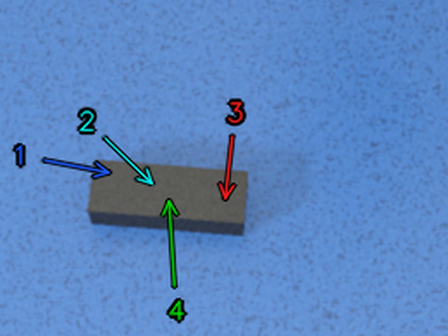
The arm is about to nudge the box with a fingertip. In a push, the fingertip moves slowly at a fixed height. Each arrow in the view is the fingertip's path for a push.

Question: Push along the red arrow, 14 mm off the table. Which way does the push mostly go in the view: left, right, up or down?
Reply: down

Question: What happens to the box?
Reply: It slides, and turns clockwise by about 25° (seen from above).
